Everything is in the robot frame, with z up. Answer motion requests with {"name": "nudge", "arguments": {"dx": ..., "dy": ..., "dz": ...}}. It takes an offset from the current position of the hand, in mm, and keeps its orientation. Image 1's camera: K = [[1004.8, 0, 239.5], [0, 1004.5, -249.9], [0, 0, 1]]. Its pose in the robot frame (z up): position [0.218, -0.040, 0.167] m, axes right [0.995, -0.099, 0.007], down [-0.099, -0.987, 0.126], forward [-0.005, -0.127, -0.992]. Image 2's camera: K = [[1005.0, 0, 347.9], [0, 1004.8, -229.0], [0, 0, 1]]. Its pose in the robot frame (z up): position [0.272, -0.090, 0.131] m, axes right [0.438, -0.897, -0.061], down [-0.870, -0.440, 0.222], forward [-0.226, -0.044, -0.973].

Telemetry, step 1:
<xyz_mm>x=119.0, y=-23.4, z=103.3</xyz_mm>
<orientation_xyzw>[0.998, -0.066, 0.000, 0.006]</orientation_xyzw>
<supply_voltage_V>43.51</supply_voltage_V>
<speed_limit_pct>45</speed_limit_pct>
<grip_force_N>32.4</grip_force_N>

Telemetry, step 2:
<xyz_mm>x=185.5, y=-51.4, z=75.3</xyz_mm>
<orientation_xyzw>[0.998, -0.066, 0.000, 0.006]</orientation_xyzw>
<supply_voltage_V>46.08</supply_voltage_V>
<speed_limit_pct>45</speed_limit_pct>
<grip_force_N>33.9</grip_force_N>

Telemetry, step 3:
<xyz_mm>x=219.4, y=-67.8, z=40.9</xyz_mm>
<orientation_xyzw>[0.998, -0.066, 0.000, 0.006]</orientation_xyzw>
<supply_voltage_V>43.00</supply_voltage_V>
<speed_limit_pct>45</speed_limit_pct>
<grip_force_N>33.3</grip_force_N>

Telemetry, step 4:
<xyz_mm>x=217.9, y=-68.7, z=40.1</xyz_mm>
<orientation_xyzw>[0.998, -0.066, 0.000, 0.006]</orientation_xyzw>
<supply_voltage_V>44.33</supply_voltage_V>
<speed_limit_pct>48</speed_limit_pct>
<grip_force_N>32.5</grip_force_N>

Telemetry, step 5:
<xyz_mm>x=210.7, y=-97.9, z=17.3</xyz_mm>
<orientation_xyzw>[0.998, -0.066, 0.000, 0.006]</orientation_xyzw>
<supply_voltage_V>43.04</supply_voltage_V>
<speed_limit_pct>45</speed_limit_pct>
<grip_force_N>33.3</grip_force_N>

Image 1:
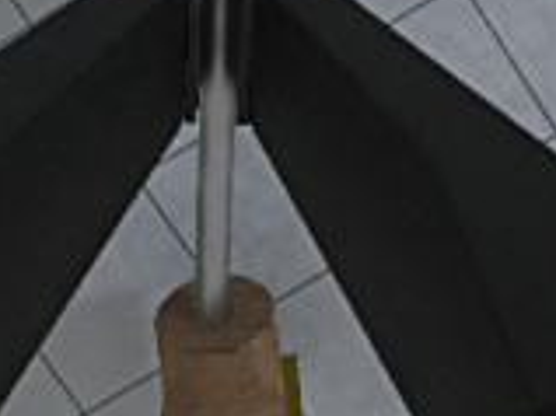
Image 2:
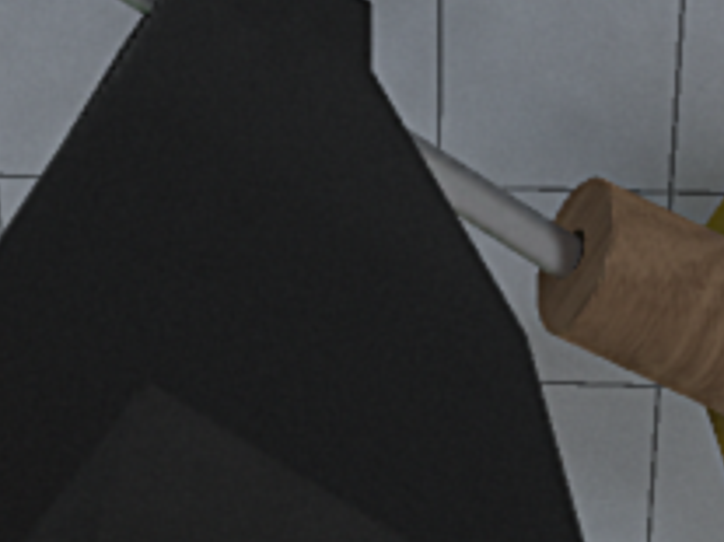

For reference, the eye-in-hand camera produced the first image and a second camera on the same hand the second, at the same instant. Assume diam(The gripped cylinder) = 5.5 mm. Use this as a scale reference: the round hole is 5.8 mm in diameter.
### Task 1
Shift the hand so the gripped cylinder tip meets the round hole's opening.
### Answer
{"name": "nudge", "arguments": {"dx": 0.6, "dy": -0.5, "dz": -0.8}}
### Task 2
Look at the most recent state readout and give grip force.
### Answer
33.3 N
